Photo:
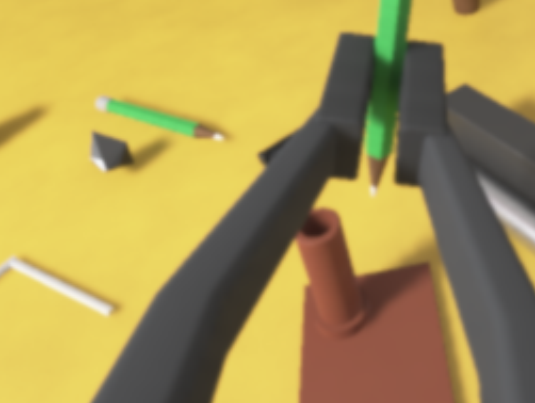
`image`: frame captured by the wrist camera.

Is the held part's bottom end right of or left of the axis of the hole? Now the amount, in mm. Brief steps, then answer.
Bottom at x=373, y=195, hole at x=316, y=224
Gap along the axis ≈ 12.2 mm
Pushed straight in, it lands at x=379, y=224
Its miss has a component of 61.1 px right
Scale that way ≈ 3.35 px/mm
Offset = 61.1 / 3.35 = 18.2 mm
Final answer: 18.2 mm right
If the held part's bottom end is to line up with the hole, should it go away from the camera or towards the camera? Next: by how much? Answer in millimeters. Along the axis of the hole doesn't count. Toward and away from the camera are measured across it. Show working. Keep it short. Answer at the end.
Bottom at x=373, y=195, hole at x=316, y=224
Gap along the axis ≈ 12.2 mm
Pushed straight in, it lands at x=379, y=224
Its miss has a component of 19.2 px towards the camera
Scale that way ≈ 2.42 px/mm
Offset = 19.2 / 2.42 = 7.9 mm
Final answer: 7.9 mm away
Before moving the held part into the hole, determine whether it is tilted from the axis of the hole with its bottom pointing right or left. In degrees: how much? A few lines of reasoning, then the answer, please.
Bottom at x=373, y=195
50 mm back along its center line: x=390, y=47
If it were straight, that would be at x=341, y=48
The difference has a component of 47.0 px right
At about 4.04 px/mm, that's 47.0 / 4.04 = 11.6 mm
Its back end leans asin(11.6 / 50) = 13° that way, so its bottom points left
Final answer: 13° left
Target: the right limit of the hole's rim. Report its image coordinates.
x=333, y=219
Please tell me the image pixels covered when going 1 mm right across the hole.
3.4
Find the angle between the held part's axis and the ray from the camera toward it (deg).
46
